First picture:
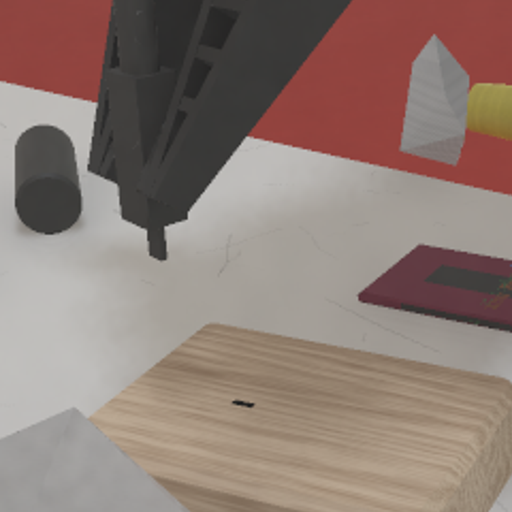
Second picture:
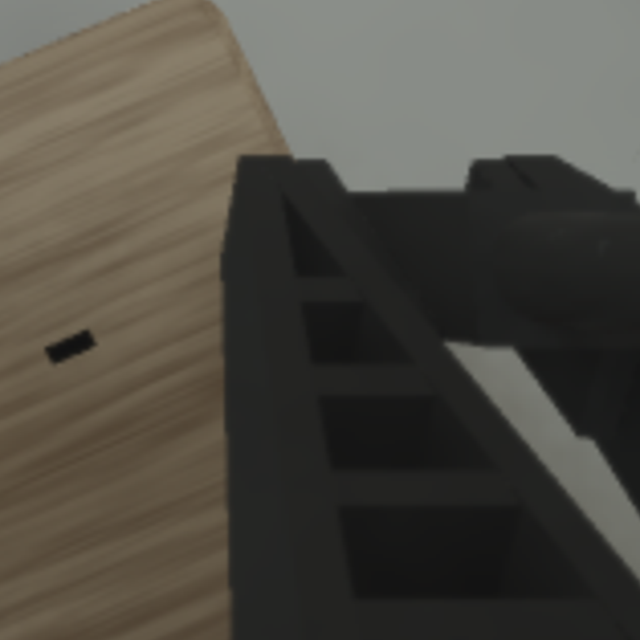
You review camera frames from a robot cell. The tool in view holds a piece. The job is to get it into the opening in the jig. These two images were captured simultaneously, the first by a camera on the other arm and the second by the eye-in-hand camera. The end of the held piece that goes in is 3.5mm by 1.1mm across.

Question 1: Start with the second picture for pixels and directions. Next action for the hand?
Turn the piece 23° anticlockwise, as seen from its back end. Move the piece 9.5 mm toward the bottom of the picture and 7.5 mm nearer to the camera. Then push it straight in.
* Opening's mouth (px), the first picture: (243, 403)
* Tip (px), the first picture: (158, 257)
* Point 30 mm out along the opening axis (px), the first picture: (231, 237)
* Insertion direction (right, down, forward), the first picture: [0.02, 0.89, 0.45]
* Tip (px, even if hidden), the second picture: (309, 251)
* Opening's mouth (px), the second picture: (70, 347)
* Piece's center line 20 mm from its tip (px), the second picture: (456, 261)
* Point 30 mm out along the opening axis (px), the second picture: (194, 386)
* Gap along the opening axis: 26.3 mm
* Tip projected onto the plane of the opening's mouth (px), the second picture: (180, 242)
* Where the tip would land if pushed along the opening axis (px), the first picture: (172, 401)
